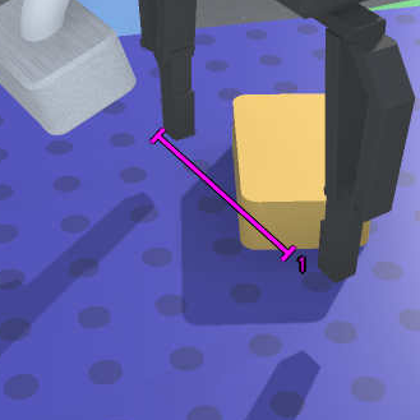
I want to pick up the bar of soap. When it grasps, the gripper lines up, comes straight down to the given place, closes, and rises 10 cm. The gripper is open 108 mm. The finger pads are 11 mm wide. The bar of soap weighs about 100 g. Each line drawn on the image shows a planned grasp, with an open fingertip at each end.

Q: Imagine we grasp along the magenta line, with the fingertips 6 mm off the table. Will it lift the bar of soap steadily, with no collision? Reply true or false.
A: false
